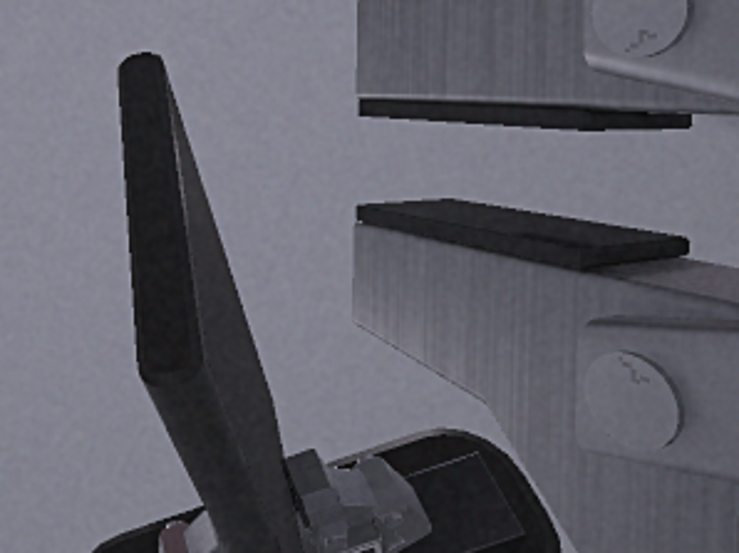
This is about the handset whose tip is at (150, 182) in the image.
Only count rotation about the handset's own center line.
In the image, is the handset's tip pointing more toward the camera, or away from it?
toward
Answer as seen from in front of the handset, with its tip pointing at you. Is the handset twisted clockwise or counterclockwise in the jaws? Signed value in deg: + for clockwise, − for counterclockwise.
10
